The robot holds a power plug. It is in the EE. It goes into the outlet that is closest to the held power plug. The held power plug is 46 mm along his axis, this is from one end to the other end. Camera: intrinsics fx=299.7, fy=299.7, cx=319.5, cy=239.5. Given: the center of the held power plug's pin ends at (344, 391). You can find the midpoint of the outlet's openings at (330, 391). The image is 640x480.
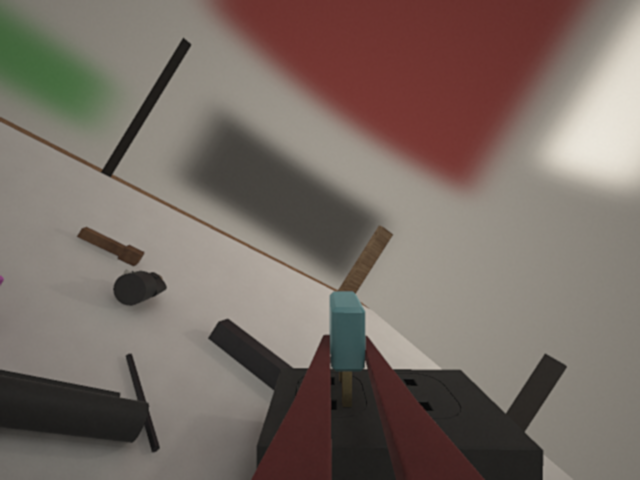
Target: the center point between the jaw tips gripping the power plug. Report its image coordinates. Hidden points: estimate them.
(345, 338)
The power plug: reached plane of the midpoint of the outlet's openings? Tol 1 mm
yes
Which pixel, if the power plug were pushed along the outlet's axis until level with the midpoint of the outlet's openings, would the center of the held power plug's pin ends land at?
(344, 391)
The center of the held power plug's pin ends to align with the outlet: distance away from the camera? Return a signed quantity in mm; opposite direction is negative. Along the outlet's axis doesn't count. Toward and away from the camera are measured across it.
-0.6
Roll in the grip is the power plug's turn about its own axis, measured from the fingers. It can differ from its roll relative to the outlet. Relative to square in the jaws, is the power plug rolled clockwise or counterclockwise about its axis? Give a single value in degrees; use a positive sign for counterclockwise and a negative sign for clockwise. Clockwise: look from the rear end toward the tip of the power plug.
1
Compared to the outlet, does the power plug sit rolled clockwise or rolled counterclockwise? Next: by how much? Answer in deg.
0°
